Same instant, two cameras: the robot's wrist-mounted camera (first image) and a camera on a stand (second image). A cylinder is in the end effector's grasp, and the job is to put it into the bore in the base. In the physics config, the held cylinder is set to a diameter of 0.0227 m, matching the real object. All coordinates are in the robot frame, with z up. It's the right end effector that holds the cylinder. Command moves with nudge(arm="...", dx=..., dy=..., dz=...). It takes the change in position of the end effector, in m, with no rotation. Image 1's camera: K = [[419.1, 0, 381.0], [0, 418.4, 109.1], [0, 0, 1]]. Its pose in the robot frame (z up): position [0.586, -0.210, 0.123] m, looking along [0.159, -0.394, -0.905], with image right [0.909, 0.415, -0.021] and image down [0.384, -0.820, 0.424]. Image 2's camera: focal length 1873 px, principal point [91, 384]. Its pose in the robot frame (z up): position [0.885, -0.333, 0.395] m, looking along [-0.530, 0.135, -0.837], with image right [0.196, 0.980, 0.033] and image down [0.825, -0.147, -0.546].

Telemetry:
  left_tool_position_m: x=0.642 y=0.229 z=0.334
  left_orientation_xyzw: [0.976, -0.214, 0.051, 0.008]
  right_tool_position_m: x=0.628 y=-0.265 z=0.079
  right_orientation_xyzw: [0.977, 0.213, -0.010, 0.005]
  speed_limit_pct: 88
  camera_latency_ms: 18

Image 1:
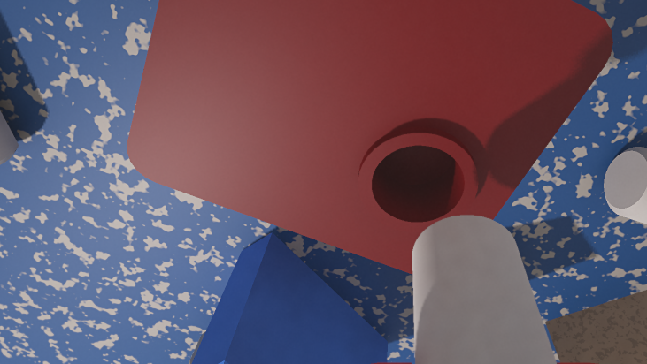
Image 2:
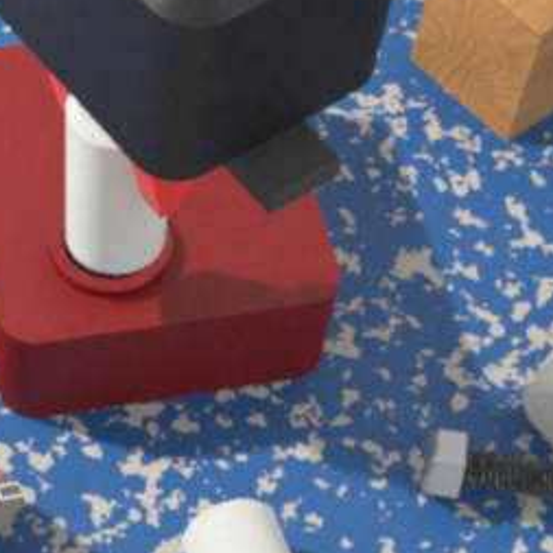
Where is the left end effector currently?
x=0.642 y=0.229 z=0.334
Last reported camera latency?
18 ms
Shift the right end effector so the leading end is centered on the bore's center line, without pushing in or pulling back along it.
nudge(arm="right", dx=-0.011, dy=0.002, dz=0.000)
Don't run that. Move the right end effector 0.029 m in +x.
nudge(arm="right", dx=0.029, dy=0.000, dz=0.000)
